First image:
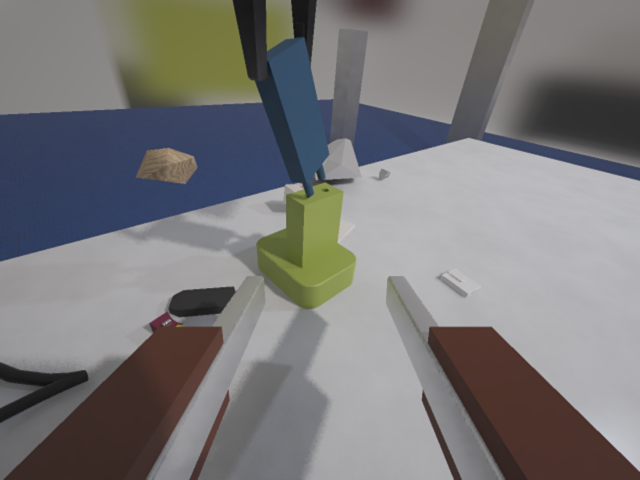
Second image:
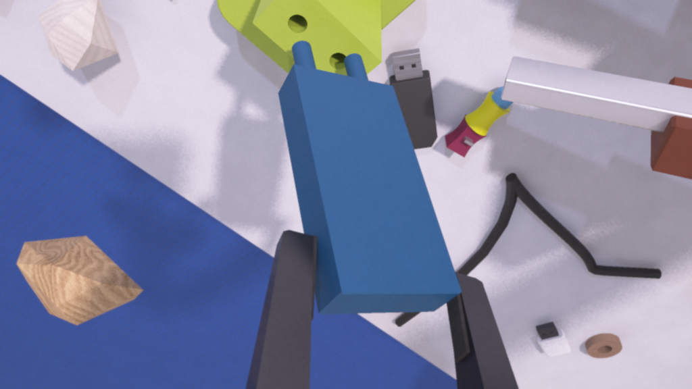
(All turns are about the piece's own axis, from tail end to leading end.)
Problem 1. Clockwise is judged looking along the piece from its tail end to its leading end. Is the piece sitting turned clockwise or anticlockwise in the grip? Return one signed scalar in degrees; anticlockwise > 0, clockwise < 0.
-5.2
